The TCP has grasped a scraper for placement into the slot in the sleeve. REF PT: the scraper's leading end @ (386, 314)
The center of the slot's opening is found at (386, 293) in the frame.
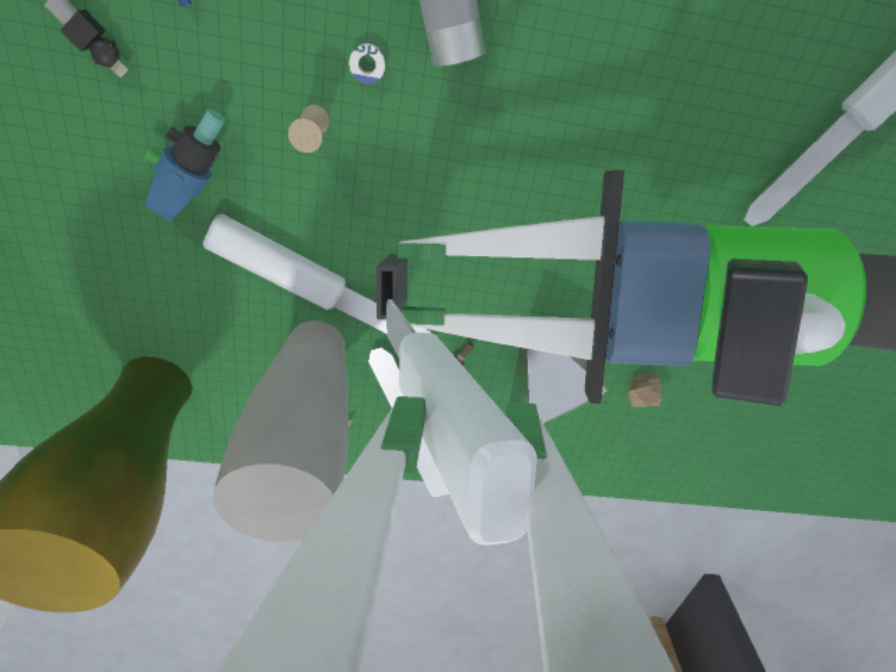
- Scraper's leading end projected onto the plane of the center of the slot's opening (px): (387, 313)
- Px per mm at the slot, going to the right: 2.2
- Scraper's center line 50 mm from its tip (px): (406, 344)
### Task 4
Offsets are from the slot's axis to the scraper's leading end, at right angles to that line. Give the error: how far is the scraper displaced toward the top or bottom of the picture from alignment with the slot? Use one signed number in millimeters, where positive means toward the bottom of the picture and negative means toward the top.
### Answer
+9.4 mm
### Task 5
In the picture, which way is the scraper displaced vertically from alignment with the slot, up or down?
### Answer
Down
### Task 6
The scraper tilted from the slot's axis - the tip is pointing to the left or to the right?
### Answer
Left
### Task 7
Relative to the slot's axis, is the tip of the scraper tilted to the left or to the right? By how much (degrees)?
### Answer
Left, 16°
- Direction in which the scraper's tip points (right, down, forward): [-0.25, -0.26, 0.93]
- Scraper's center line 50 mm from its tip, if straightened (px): (368, 344)
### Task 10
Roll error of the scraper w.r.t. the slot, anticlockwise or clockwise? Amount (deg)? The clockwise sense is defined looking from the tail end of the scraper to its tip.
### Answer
Clockwise, 1°
